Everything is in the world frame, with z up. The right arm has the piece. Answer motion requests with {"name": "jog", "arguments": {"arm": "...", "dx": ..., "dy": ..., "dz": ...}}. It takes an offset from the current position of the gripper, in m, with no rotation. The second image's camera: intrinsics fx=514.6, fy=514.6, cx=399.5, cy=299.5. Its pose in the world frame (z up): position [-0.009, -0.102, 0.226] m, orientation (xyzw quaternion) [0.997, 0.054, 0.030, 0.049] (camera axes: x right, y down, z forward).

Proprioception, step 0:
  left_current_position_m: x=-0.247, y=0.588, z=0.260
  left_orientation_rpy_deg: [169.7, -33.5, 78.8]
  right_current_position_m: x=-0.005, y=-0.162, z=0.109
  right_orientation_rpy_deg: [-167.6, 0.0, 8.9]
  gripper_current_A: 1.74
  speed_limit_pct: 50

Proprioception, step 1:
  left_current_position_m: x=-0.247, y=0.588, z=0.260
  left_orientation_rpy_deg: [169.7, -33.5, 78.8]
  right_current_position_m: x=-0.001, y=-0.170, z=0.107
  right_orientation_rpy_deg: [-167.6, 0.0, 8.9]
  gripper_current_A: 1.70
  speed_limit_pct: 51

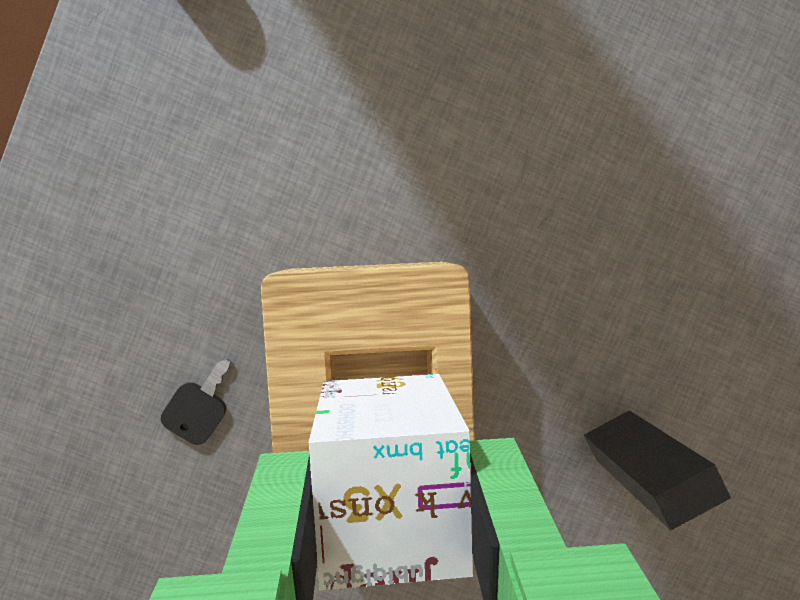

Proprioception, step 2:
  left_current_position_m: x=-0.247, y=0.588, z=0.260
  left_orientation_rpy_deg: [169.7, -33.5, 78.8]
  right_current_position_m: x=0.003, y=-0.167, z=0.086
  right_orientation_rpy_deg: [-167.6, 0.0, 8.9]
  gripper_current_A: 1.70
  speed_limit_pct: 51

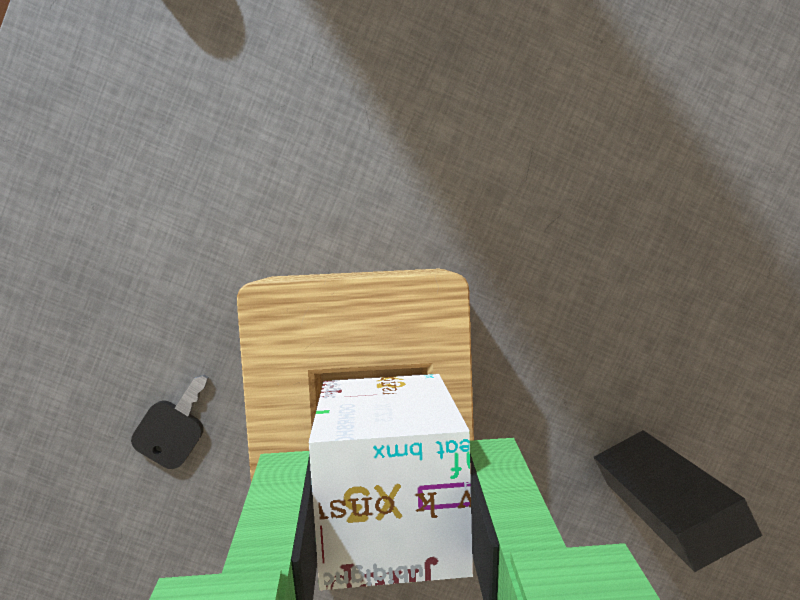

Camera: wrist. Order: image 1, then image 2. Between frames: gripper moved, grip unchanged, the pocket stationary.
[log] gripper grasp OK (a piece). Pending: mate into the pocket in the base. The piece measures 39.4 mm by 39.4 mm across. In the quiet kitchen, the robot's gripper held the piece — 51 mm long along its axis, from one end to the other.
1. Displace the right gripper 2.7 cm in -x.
{"name": "jog", "arguments": {"arm": "right", "dx": -0.027, "dy": 0.000, "dz": 0.000}}

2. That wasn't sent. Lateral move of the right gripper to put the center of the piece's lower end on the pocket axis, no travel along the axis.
{"name": "jog", "arguments": {"arm": "right", "dx": -0.003, "dy": -0.004, "dz": 0.000}}

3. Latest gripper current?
1.70 A

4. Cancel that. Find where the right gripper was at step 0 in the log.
x=-0.005, y=-0.162, z=0.109
